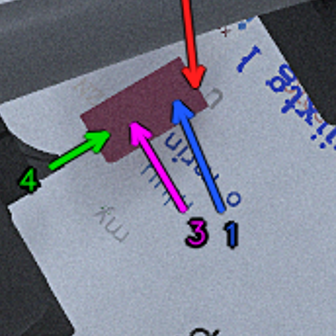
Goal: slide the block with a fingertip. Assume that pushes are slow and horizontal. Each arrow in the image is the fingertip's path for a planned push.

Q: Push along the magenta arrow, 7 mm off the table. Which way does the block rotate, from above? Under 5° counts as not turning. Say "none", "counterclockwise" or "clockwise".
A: clockwise
